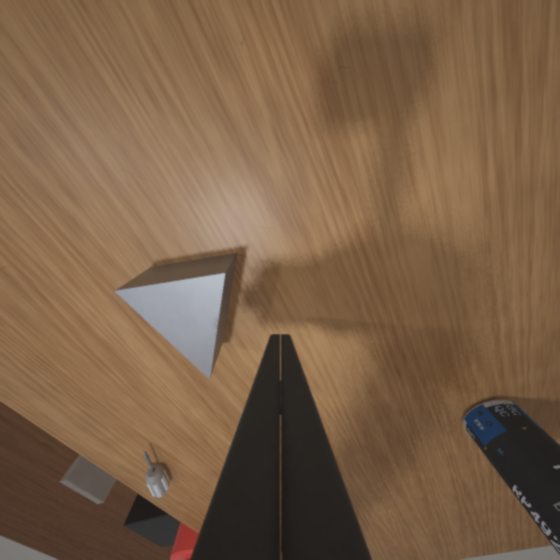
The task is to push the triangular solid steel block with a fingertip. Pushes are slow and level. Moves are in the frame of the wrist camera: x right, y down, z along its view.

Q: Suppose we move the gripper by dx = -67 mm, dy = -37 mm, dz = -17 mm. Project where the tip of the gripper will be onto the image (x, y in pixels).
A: (166, 280)

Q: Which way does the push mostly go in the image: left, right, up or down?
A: left

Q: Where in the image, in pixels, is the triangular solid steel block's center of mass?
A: (195, 303)

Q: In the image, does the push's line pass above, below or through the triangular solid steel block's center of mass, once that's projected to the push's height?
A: Above it

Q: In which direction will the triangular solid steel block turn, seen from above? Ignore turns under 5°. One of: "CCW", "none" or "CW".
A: CCW
